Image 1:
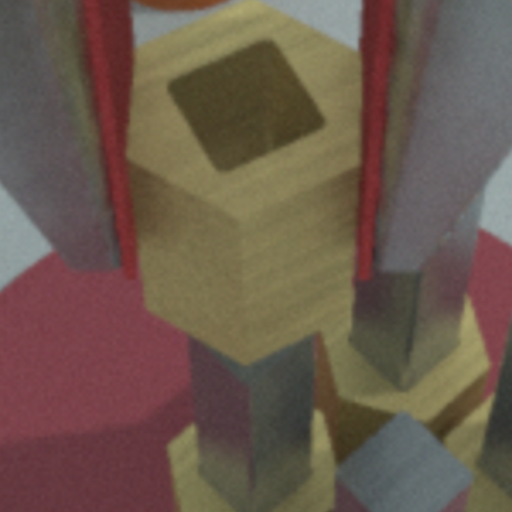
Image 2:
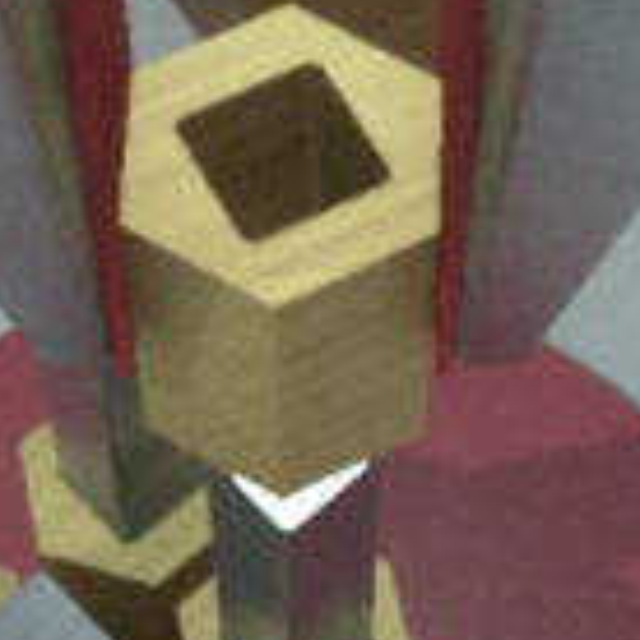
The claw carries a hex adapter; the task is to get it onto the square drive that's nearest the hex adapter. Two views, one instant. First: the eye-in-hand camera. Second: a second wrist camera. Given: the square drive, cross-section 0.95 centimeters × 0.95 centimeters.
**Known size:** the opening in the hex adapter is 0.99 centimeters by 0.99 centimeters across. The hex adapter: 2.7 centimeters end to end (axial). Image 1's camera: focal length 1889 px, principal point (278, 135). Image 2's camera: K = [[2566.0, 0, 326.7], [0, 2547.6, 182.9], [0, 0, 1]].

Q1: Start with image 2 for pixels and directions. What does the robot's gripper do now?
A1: Roll the hex adapter 15 deg counterclockwise, as seen from its tail end. Then push it straight on.
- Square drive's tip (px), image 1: (251, 325)
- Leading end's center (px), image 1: (250, 262)
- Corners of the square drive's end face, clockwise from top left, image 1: (182, 322), (254, 264), (319, 327), (248, 388)
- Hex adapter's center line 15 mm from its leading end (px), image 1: (247, 178)
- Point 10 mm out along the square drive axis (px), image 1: (249, 277)
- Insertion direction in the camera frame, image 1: [0.00, 0.53, 0.85]
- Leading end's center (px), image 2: (288, 362)
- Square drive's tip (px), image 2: (291, 445)
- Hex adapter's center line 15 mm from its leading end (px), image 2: (285, 250)
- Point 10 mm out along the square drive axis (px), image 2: (289, 381)
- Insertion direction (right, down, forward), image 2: [0.00, 0.53, 0.85]
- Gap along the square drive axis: 13 mm
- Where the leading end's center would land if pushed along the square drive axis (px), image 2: (290, 446)
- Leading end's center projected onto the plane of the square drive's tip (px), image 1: (251, 324)
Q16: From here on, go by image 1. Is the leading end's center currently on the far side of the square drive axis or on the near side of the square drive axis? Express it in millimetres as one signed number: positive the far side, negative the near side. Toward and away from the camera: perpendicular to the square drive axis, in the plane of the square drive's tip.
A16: 0
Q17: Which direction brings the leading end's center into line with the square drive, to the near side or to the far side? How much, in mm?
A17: 0 mm
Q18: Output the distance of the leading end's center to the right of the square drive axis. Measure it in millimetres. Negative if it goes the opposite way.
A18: 0
